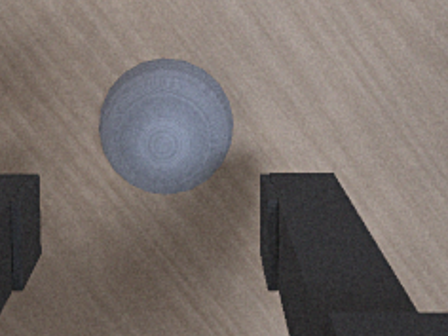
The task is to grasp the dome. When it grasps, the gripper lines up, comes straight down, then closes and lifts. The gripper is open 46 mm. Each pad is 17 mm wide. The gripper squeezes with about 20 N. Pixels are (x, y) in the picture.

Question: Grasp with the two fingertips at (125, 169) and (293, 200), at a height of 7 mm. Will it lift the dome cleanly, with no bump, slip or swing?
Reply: No
